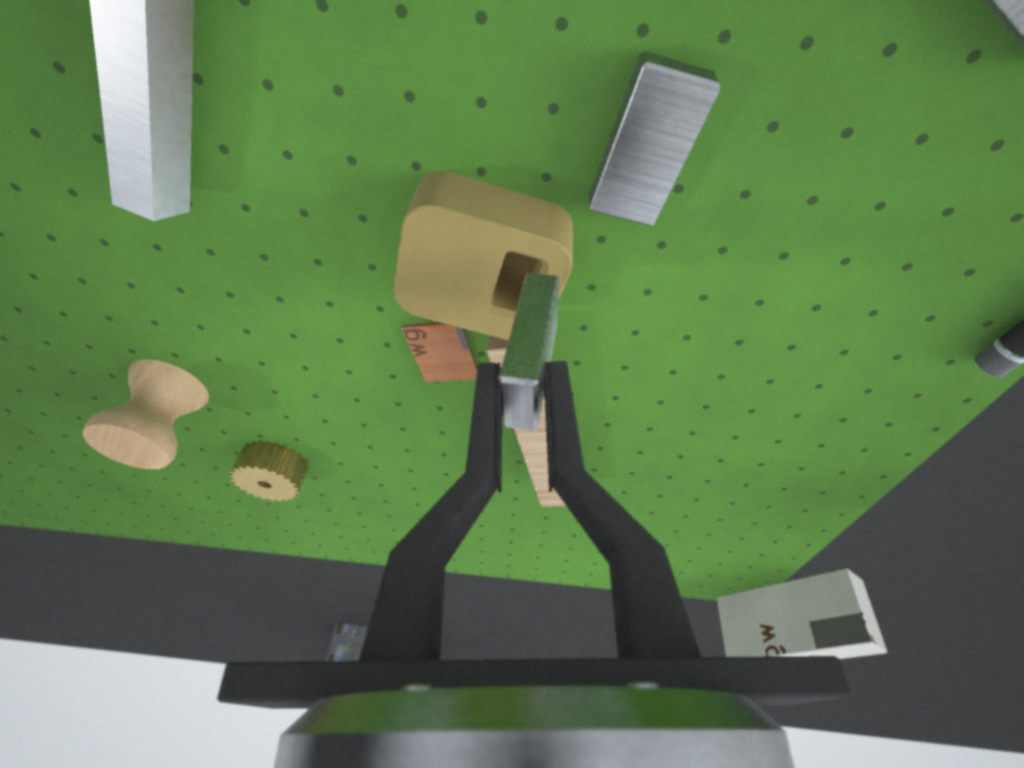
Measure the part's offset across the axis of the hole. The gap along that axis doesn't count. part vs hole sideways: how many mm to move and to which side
9 mm, left
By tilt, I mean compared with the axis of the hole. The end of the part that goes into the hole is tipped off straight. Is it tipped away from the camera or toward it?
toward
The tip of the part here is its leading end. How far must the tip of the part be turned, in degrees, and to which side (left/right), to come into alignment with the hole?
5 degrees, left
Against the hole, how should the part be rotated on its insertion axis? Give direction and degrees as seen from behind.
Clockwise 17°
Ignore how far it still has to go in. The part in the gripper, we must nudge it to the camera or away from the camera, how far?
Away from the camera, 4 mm.
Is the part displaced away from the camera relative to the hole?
No
